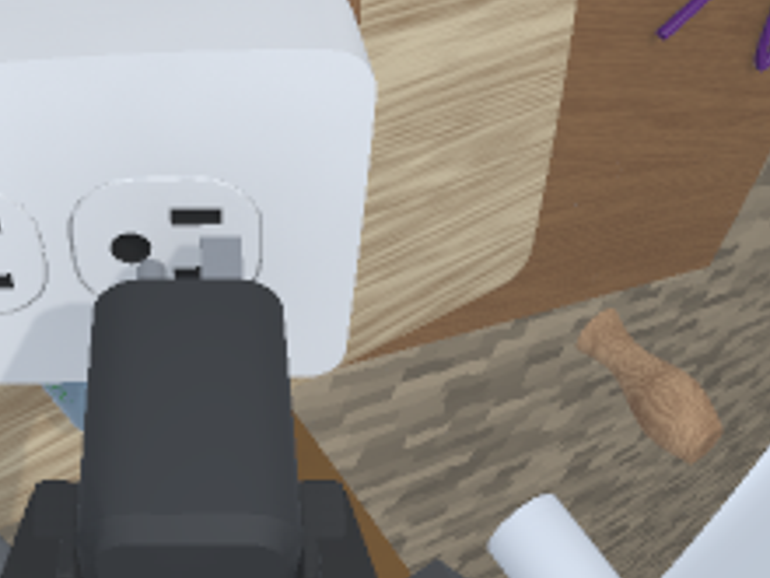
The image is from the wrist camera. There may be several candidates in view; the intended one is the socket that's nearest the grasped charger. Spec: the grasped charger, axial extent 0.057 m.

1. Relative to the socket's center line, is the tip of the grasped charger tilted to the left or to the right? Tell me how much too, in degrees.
0°
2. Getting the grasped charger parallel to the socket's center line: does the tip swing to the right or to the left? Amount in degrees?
0°
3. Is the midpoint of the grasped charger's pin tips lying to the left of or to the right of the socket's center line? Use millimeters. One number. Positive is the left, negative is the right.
-3
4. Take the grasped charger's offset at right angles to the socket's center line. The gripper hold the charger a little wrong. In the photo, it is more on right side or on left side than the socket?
Right side
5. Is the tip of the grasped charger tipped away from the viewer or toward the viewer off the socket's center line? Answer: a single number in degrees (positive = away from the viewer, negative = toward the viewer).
-2
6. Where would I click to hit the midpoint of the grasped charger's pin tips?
(187, 267)
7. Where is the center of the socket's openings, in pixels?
(166, 247)
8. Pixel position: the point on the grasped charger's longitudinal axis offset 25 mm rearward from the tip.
(188, 390)
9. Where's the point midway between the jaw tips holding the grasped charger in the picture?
(189, 499)
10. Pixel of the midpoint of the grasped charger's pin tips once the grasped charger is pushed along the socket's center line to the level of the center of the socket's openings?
(187, 247)
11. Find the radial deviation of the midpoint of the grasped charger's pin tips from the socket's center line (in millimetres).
3
